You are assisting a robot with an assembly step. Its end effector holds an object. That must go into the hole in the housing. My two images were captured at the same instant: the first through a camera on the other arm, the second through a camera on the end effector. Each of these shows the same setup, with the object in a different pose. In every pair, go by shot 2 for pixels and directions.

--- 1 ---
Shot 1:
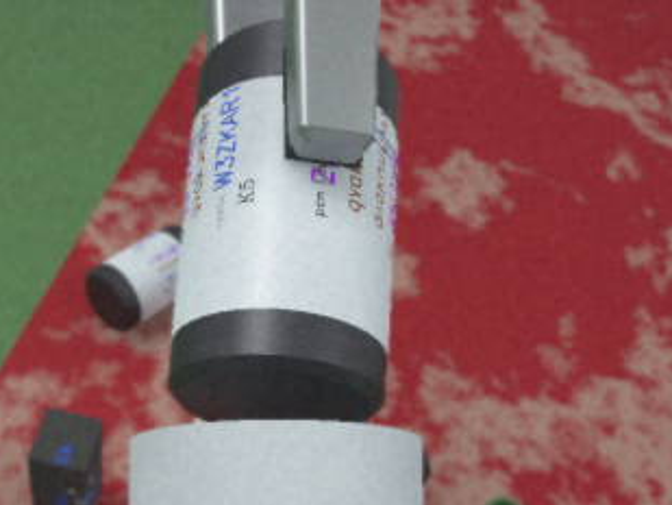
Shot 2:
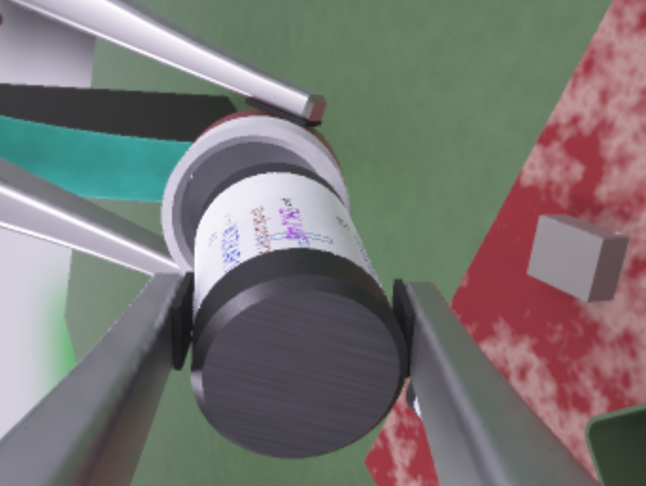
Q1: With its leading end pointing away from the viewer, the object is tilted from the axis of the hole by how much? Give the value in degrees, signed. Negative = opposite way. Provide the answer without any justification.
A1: -5
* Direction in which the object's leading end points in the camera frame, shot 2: [-0.09, -0.44, 0.89]

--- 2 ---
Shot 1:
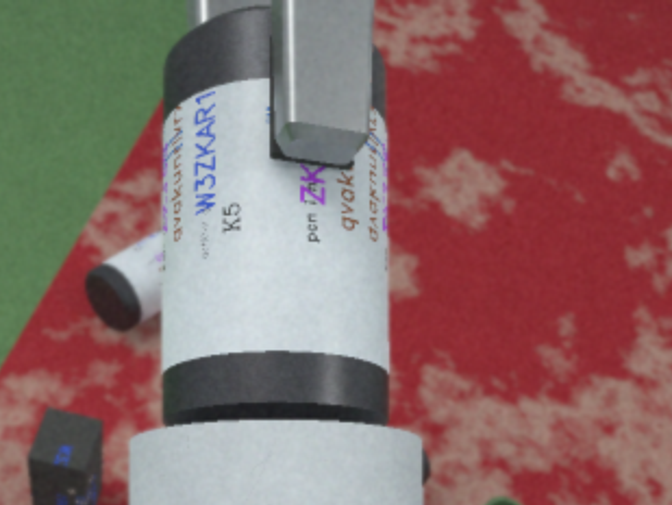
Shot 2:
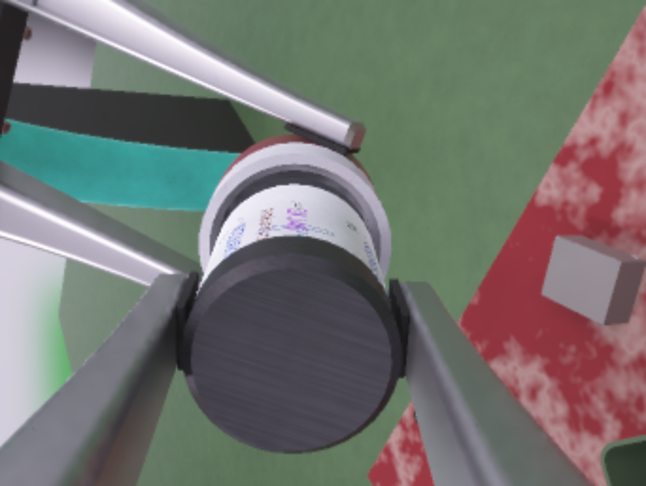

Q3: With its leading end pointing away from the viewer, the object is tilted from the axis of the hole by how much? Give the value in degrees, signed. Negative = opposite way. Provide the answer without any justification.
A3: 0
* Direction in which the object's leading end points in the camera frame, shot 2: [0.02, -0.33, 0.94]

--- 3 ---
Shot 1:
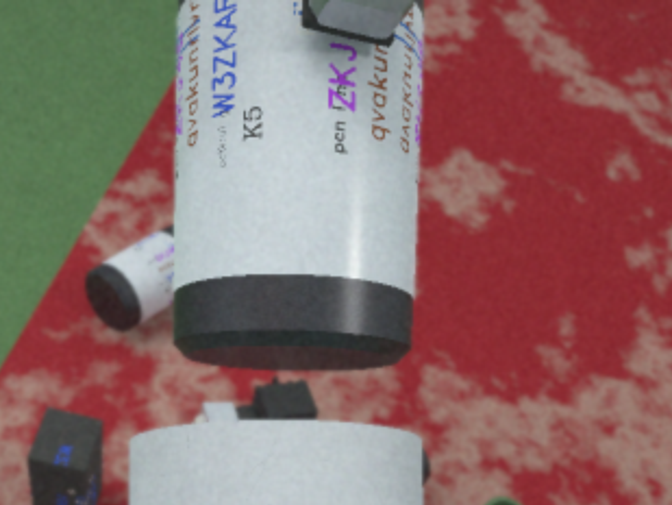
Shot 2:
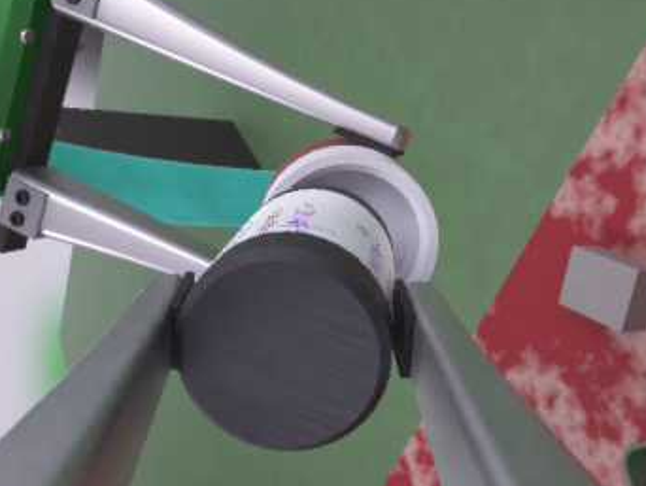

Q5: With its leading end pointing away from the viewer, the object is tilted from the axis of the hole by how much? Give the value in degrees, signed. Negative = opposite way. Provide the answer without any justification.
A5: 2
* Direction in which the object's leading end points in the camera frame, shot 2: [0.15, -0.29, 0.95]

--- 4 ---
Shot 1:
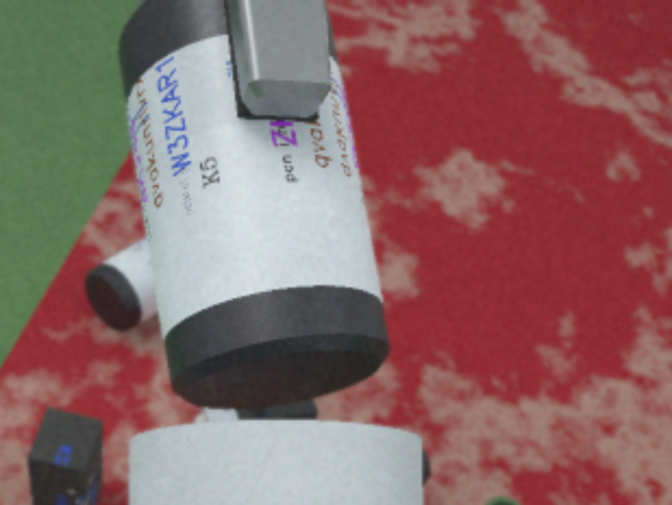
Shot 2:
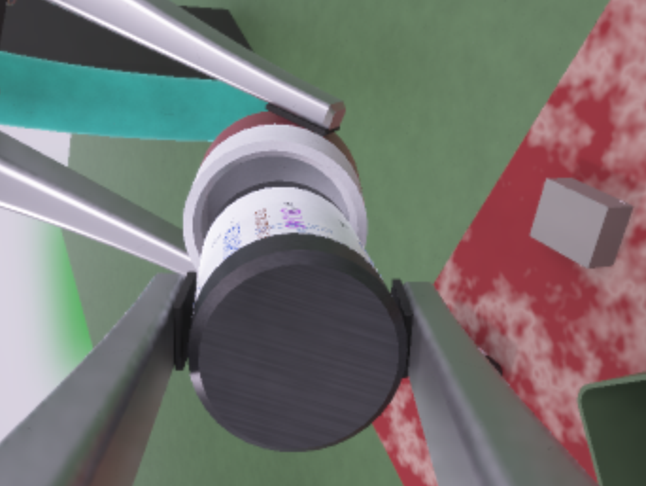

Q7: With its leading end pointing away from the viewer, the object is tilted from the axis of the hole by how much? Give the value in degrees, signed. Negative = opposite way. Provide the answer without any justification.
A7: 9
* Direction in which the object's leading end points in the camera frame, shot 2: [-0.06, -0.31, 0.95]

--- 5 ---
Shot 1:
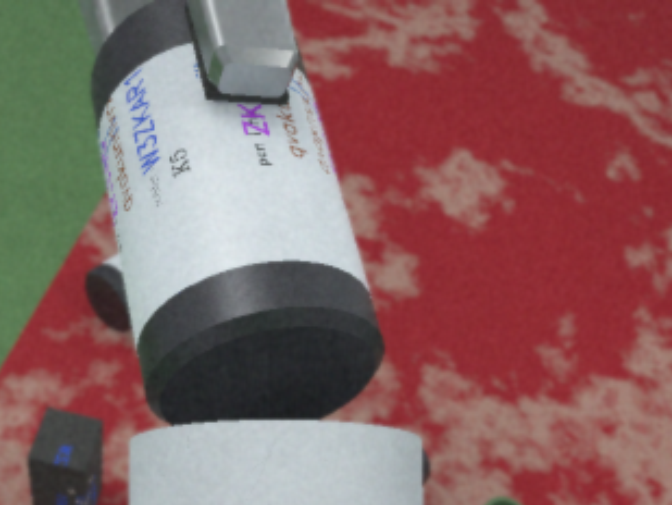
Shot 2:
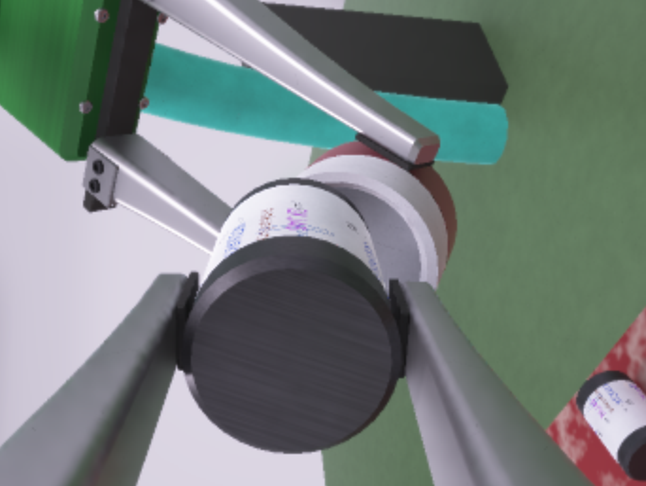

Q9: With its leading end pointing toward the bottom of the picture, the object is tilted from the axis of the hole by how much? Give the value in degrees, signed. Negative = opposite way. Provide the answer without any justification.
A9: 6
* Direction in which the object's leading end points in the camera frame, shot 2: [0.02, -0.33, 0.94]

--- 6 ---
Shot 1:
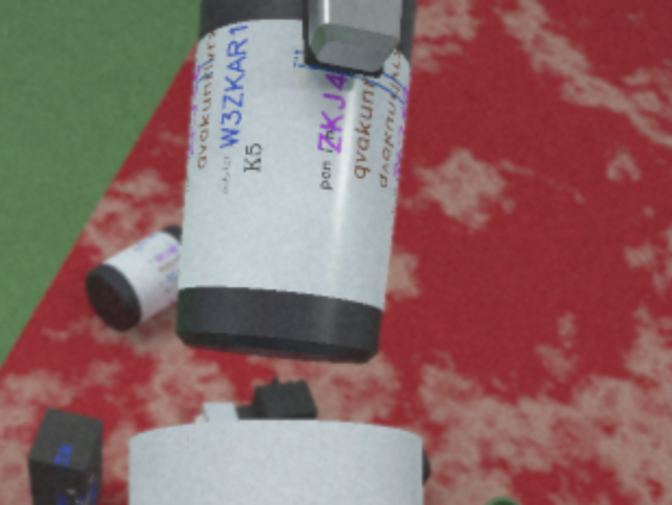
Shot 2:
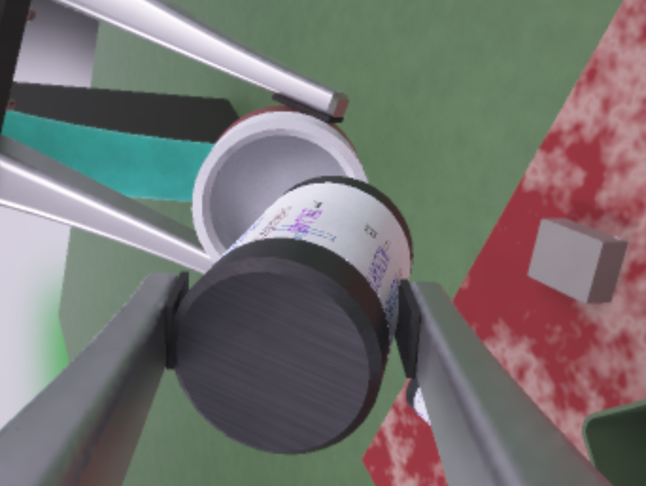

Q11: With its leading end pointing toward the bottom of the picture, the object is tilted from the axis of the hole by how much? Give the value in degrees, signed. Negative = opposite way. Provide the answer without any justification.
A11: -2
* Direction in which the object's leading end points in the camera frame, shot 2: [0.24, -0.35, 0.91]
